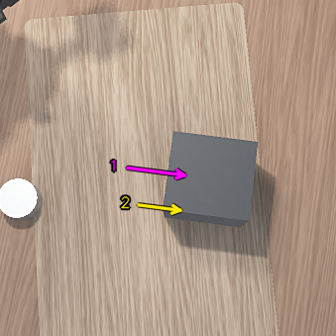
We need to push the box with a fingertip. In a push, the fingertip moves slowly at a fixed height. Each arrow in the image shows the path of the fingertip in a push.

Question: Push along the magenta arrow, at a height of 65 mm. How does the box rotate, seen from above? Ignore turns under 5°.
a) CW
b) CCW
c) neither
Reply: c
